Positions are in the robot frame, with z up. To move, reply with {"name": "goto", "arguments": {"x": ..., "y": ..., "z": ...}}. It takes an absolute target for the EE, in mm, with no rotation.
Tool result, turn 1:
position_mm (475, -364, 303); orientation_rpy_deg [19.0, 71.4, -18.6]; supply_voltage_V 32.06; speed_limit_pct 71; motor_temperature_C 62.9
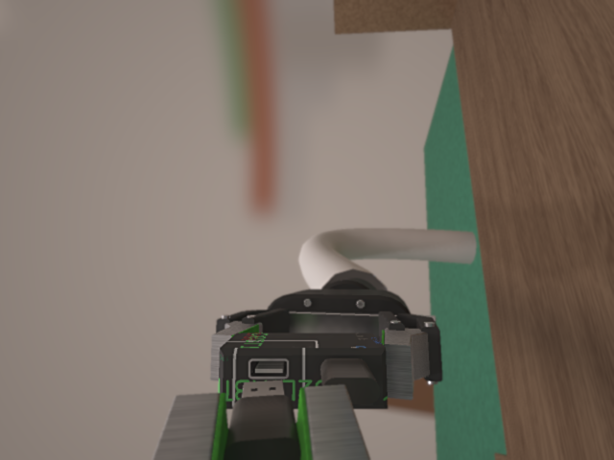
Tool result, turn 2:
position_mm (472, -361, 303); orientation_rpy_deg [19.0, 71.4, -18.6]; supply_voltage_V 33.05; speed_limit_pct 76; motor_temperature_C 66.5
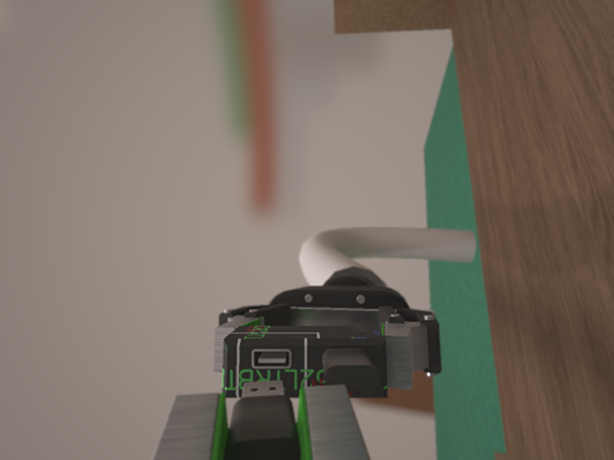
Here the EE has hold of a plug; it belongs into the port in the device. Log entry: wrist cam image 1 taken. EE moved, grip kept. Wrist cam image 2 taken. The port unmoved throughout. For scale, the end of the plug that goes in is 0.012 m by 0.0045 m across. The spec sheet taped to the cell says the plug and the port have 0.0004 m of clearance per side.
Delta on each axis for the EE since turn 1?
(-3, 3, 0)

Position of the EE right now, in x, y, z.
(472, -361, 303)
